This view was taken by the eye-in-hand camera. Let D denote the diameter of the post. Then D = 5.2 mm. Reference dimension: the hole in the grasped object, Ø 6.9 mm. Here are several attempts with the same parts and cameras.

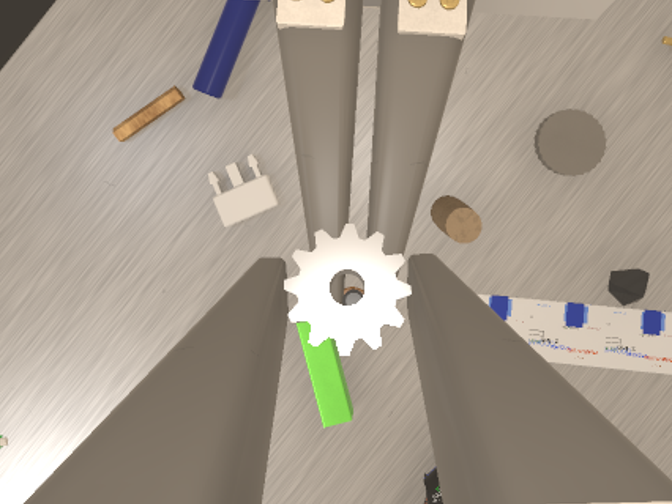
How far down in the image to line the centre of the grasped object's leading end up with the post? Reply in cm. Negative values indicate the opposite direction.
0.14

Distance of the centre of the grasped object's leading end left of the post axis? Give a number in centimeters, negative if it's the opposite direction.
0.14
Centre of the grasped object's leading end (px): [347, 290]
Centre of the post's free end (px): [353, 300]
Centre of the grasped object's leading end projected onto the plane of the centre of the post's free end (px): [347, 294]

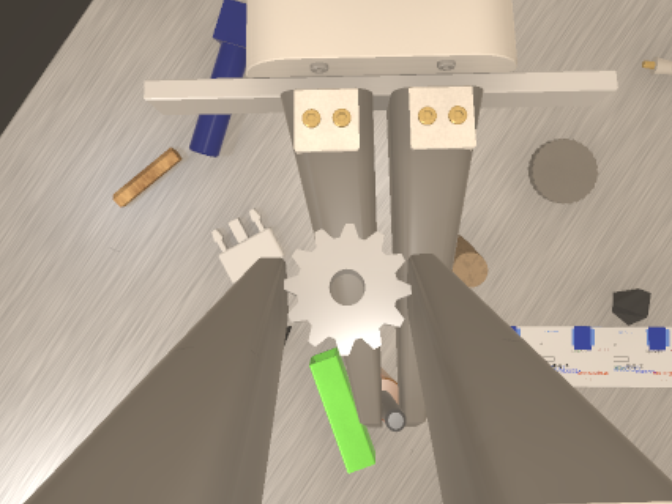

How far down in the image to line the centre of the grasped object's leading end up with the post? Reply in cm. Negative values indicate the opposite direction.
2.81

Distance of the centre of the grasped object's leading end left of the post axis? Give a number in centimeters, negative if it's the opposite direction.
1.15
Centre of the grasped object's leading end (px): [347, 290]
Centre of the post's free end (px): [395, 420]
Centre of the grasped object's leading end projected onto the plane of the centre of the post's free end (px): [347, 298]

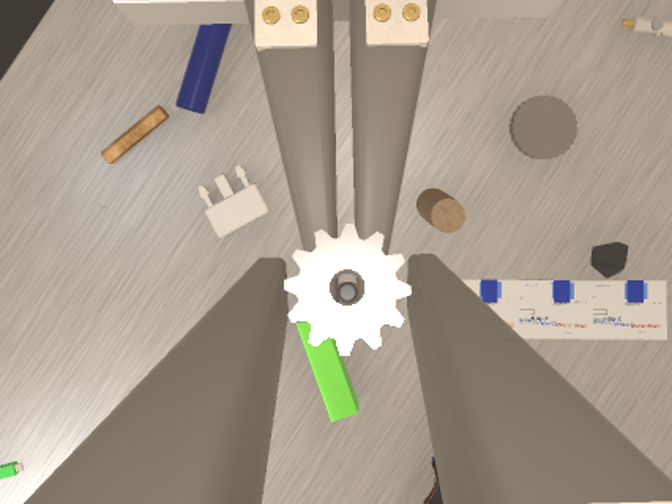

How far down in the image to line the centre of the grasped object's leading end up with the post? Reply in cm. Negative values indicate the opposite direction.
-0.12

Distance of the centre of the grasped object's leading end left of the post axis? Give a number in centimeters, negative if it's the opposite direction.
0.00
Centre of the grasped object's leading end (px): [347, 290]
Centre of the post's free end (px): [347, 292]
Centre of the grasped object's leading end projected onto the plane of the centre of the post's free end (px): [347, 297]

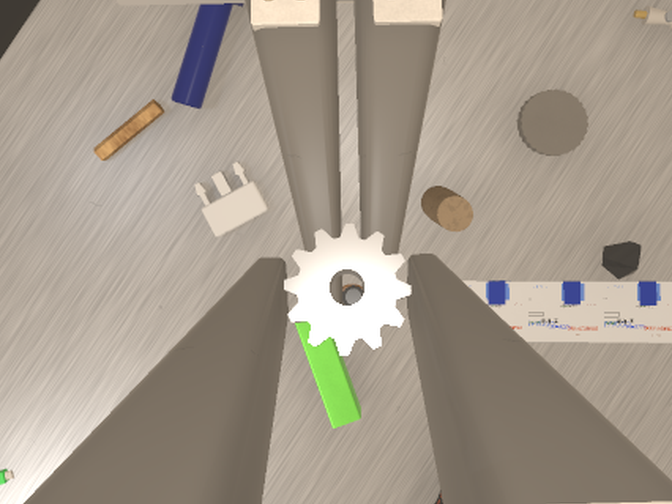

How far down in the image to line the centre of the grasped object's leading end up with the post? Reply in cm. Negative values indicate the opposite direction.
0.06

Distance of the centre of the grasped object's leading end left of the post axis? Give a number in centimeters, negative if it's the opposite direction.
0.14
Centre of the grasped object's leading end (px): [347, 290]
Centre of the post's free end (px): [353, 296]
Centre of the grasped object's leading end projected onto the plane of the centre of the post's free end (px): [347, 294]

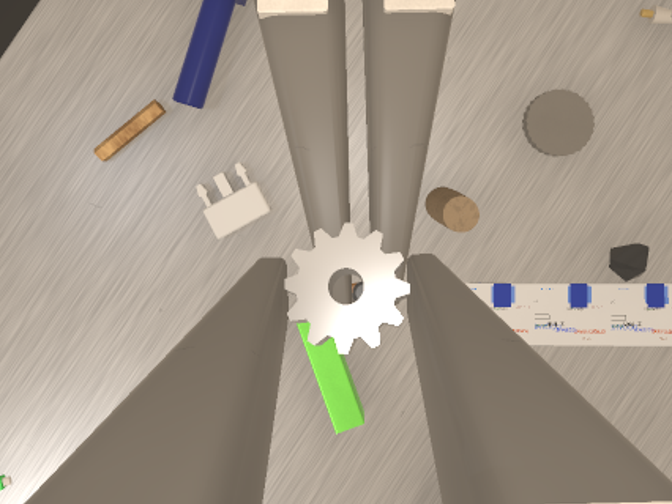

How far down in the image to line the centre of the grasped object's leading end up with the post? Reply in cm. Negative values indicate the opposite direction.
0.00

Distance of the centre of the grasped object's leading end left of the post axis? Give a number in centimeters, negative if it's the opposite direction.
0.32
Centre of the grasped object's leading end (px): [349, 291]
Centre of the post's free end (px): [364, 292]
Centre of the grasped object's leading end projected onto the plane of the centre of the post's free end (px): [349, 293]

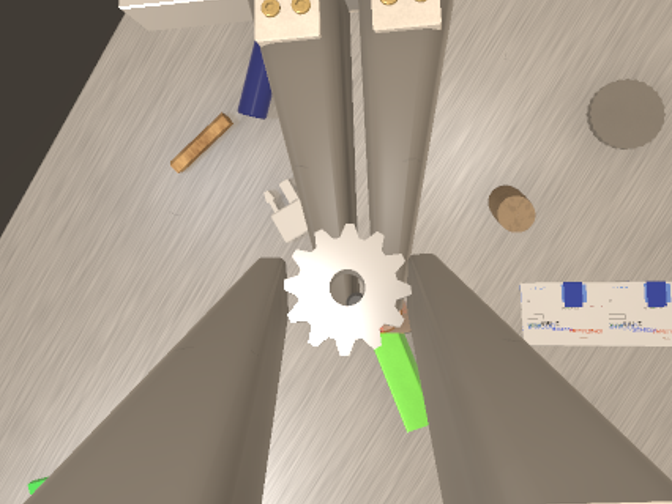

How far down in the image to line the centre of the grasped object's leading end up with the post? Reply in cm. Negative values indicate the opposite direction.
0.20

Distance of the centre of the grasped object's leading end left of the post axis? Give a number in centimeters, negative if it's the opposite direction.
-0.02
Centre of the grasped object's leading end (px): [347, 290]
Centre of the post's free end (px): [356, 303]
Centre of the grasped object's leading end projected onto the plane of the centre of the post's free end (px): [357, 294]

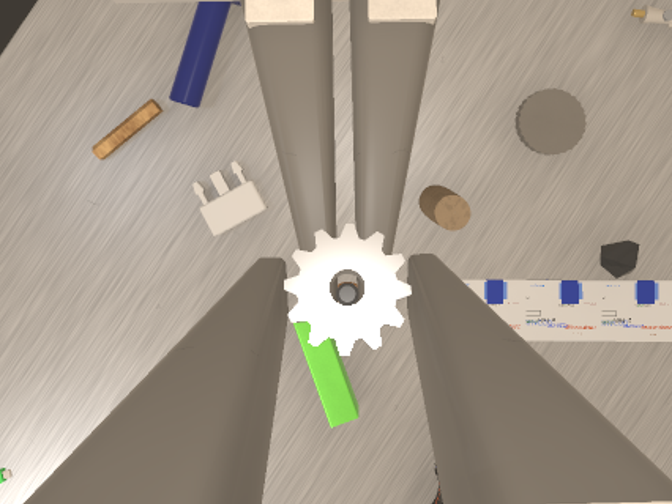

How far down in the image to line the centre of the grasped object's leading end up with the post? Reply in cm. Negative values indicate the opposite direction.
0.00

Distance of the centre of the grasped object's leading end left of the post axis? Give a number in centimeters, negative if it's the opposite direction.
0.00
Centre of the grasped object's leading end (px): [347, 290]
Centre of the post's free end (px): [347, 293]
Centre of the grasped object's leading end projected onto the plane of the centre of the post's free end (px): [347, 293]

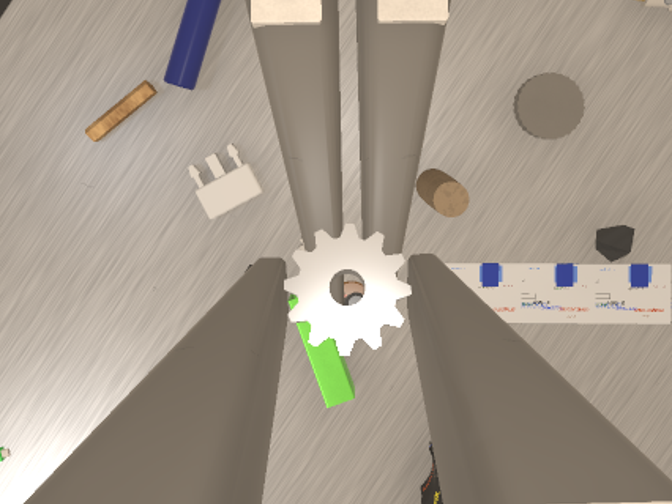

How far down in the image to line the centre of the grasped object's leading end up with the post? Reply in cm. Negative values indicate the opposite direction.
0.27

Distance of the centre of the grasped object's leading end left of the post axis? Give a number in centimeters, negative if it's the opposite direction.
0.22
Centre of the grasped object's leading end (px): [347, 290]
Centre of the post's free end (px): [356, 304]
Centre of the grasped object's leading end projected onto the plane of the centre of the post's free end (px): [346, 291]
